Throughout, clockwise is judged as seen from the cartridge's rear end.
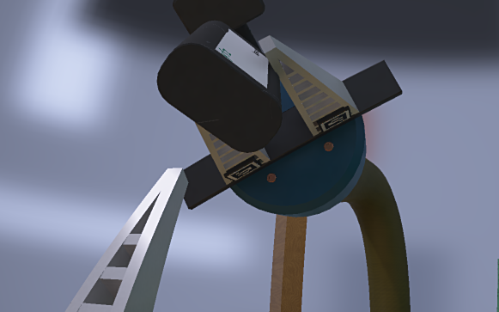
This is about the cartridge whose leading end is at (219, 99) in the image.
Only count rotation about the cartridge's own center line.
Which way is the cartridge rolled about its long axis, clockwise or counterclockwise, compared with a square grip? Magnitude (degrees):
Clockwise, 24 deg
